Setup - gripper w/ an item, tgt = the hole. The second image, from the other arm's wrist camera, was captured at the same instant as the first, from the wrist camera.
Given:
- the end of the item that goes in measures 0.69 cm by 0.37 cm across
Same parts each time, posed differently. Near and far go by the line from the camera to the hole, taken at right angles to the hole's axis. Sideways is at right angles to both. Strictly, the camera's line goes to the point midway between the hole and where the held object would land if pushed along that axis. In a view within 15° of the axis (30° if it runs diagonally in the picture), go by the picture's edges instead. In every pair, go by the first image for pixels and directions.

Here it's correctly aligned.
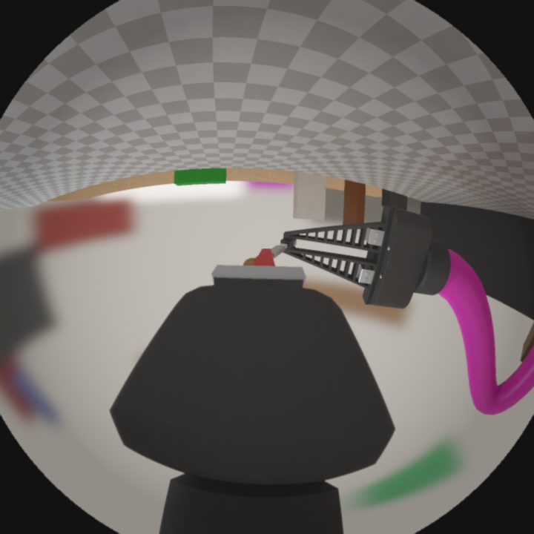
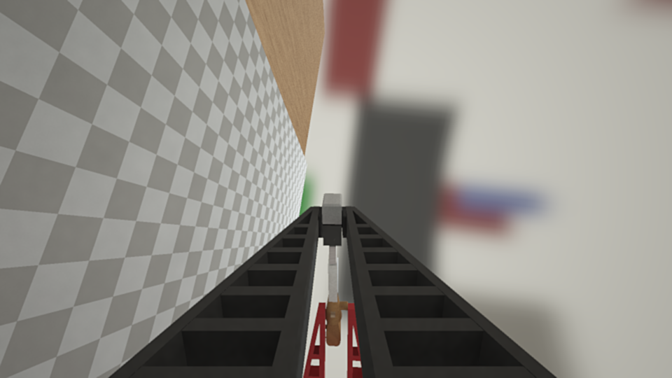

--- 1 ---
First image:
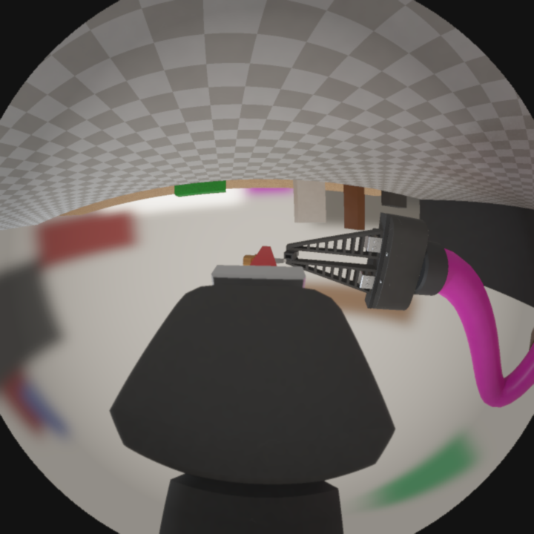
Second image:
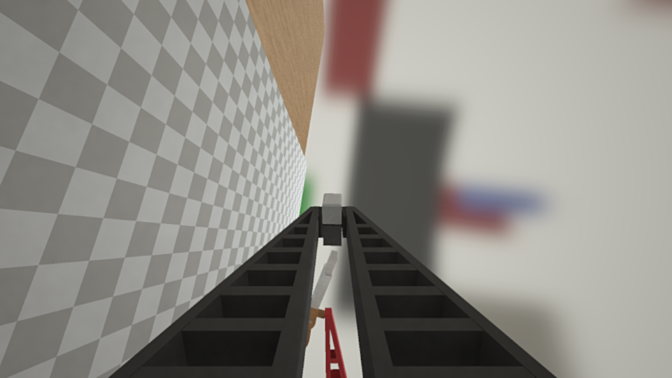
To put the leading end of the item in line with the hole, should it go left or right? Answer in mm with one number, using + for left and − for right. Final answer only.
-1.7
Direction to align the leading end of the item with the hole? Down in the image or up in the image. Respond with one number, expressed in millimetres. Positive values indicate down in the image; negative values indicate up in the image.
-0.9
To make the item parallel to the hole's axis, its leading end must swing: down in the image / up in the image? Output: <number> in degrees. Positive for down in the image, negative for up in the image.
-18
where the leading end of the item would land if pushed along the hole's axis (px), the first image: (287, 257)

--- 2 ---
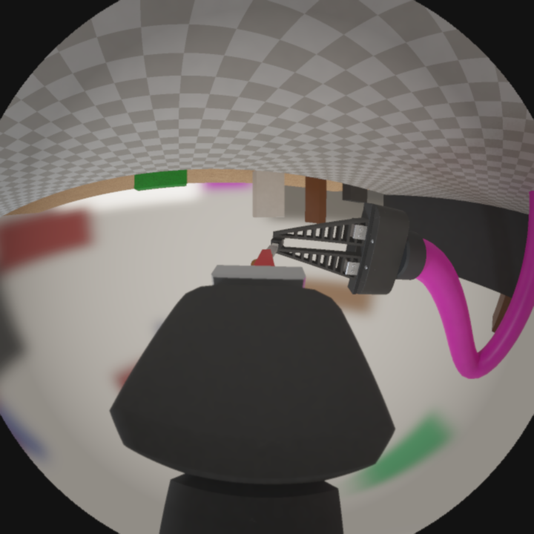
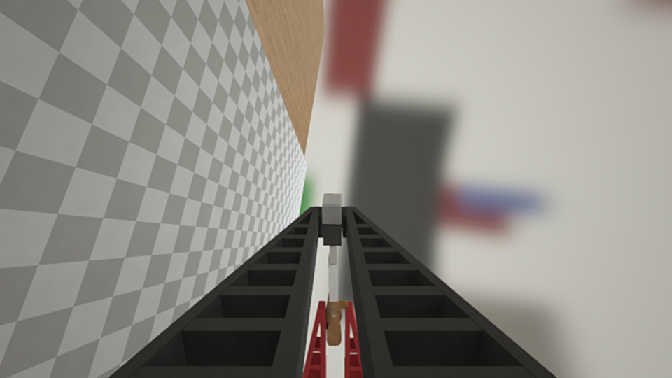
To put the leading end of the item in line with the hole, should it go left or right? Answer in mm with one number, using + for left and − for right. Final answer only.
0.0
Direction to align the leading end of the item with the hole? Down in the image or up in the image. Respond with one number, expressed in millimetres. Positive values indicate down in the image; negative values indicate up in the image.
0.0
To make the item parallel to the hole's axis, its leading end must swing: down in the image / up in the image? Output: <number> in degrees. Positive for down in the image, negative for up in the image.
0
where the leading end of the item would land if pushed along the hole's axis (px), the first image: (275, 244)

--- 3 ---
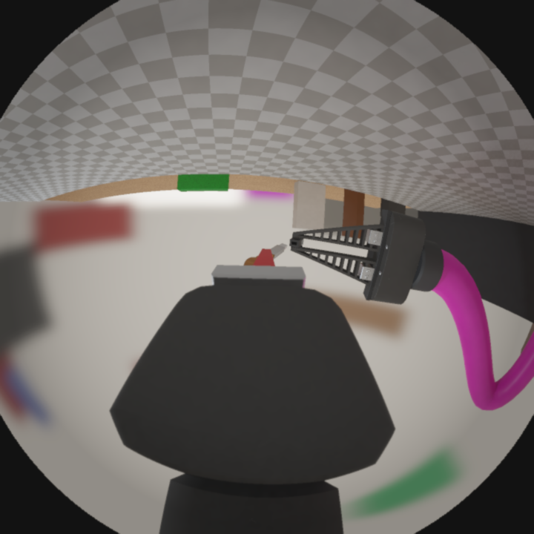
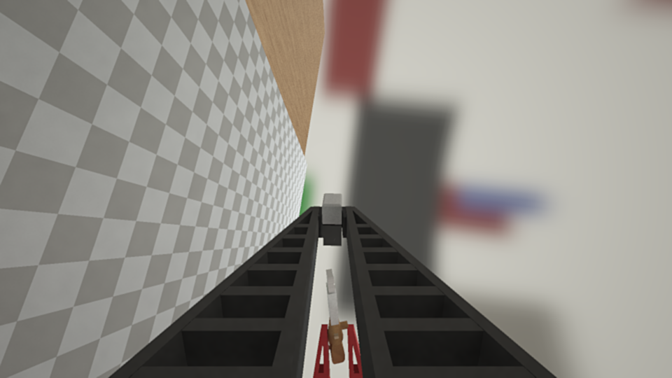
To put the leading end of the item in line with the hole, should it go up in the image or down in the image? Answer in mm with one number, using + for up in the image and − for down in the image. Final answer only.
-3.4
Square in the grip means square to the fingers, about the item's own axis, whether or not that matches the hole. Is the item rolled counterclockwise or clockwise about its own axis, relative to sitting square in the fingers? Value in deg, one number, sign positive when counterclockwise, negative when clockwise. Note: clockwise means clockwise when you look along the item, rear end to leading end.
-12
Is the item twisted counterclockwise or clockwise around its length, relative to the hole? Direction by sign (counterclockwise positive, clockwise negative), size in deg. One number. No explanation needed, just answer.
-12
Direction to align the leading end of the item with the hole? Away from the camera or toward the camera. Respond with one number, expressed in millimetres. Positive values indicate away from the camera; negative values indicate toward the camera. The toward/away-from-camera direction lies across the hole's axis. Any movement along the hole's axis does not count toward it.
-1.1
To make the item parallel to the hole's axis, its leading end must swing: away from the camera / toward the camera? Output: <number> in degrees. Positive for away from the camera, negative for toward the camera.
2
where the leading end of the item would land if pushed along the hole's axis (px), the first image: (292, 241)
